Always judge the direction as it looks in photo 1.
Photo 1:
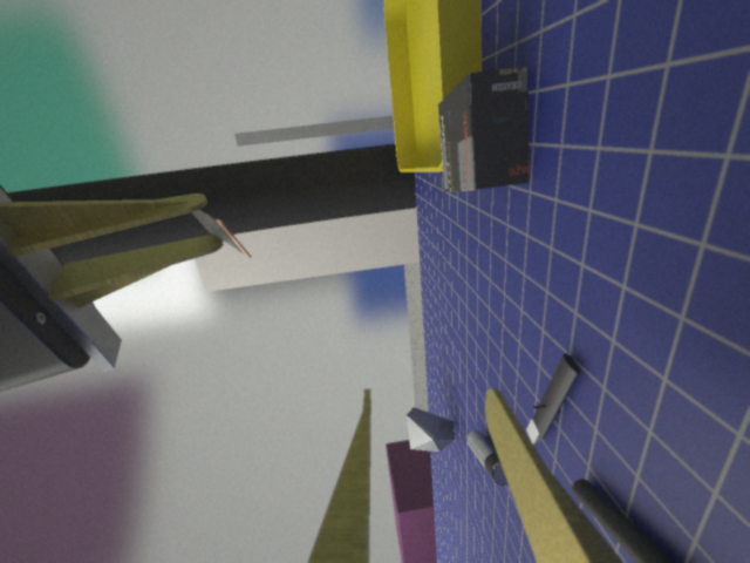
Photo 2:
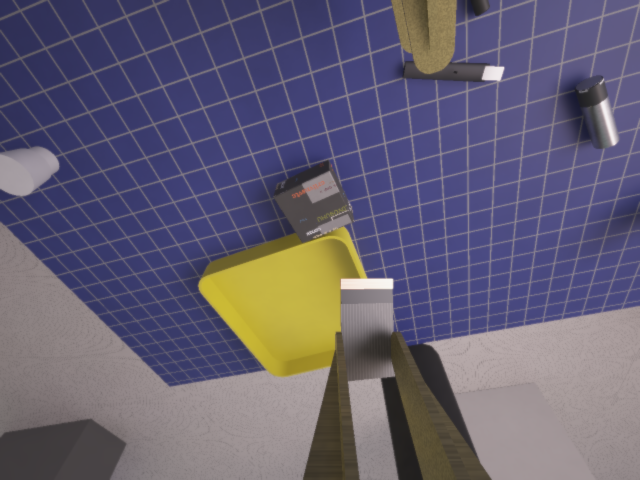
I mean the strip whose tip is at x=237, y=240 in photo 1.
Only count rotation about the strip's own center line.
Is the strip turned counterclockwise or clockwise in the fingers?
Counterclockwise
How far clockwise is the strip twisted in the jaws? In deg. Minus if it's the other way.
-17
